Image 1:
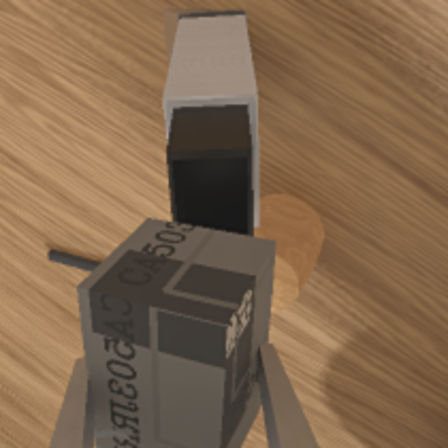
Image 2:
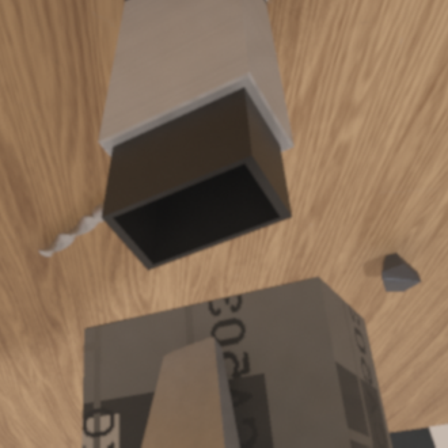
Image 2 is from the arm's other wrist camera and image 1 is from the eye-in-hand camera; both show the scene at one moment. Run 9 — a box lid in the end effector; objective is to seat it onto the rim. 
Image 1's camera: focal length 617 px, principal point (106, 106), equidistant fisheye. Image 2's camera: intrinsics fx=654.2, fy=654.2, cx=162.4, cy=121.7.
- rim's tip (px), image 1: (212, 217)
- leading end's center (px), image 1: (209, 318)
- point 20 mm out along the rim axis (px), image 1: (210, 272)
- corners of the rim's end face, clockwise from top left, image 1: (165, 151), (252, 147), (253, 275), (176, 277)
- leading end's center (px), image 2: (225, 322)
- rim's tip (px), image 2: (196, 217)
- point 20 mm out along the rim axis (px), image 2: (196, 295)
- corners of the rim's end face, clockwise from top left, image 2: (101, 217), (252, 155), (292, 217), (147, 270)
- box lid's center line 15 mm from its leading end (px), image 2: (235, 418)
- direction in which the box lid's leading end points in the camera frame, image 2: [-0.05, -0.83, 0.55]
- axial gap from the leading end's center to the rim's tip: 27.6 mm
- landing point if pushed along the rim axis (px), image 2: (220, 208)
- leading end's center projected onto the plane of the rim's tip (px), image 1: (212, 237)
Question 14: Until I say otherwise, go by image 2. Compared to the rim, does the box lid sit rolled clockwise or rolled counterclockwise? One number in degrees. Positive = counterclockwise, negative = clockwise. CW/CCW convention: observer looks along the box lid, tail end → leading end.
-1
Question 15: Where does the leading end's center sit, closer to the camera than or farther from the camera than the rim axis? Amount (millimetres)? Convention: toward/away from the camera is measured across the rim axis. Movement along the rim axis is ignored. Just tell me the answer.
closer, 2.4 mm
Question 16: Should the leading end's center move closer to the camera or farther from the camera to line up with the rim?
farther
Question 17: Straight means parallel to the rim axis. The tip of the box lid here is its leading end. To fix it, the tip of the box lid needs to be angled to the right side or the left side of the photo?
It needs to be angled to the right side.
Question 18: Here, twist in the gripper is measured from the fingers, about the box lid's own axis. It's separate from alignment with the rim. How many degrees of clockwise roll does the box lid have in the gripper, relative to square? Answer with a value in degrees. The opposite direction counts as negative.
3
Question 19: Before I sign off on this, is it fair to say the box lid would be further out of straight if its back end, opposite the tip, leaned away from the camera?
Yes
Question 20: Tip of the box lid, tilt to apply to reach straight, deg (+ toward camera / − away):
-20°
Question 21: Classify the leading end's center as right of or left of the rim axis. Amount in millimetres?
right, 5.1 mm
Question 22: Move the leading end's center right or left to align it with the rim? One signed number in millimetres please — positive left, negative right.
5.1
